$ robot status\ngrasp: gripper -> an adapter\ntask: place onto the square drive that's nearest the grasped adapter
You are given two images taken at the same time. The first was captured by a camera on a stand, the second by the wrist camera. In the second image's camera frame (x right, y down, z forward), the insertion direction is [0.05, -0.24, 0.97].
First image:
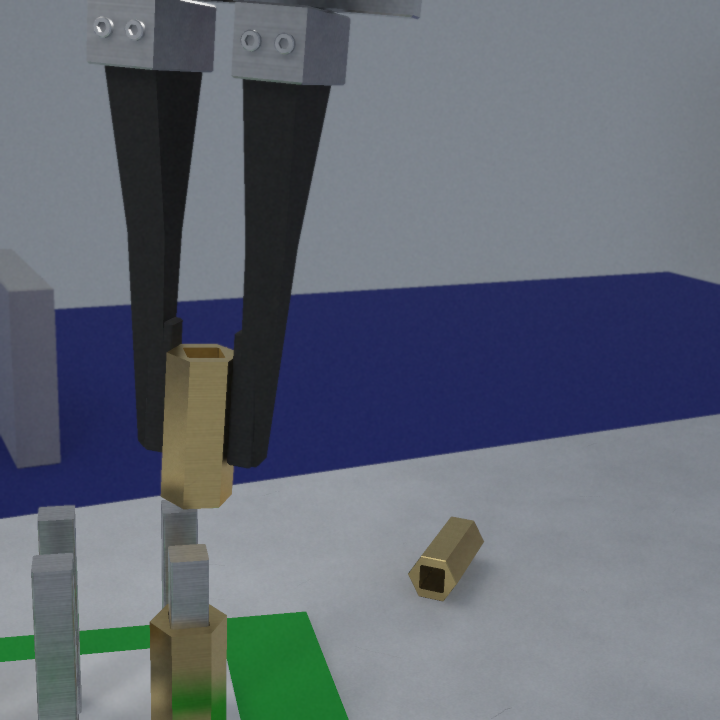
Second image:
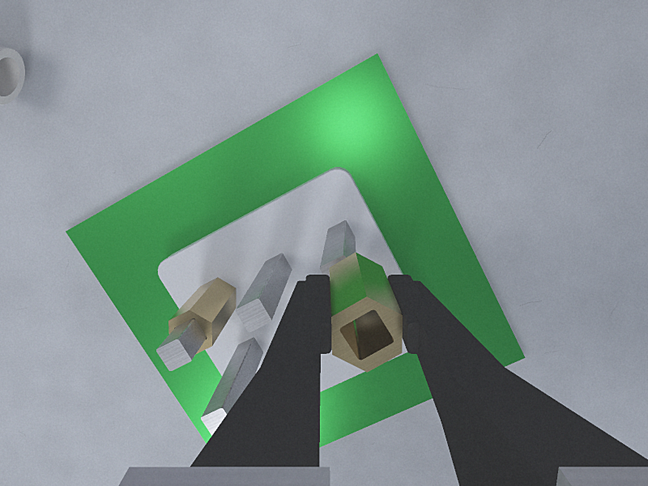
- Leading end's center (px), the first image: x=196, y=496
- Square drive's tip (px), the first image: x=179, y=505
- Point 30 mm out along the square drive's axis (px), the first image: x=178, y=402
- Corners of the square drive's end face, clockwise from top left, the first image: x=160, y=500, x=194, y=498, x=197, y=511, x=162, y=513
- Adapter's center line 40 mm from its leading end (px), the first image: x=203, y=356
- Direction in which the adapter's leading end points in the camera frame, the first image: [-0.09, 0.96, 0.27]
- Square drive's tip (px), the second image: x=338, y=273
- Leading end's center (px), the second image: x=355, y=281
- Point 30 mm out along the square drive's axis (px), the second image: x=335, y=306
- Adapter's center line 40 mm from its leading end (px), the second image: x=366, y=333
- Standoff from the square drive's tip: 4.1 mm
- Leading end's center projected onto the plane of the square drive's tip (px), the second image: x=355, y=277
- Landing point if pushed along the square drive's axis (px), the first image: x=196, y=510
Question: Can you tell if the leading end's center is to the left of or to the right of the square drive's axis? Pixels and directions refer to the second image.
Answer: Right
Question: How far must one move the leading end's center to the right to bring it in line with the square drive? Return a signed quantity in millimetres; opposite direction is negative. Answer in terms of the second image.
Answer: -5.8
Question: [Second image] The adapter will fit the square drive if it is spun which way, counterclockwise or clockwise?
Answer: clockwise
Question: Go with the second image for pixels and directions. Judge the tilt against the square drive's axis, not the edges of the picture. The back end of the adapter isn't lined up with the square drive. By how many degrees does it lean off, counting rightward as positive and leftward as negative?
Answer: +3°
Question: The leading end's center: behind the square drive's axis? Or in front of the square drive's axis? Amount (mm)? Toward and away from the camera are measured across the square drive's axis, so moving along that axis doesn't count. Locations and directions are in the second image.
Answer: Behind, 1.2 mm
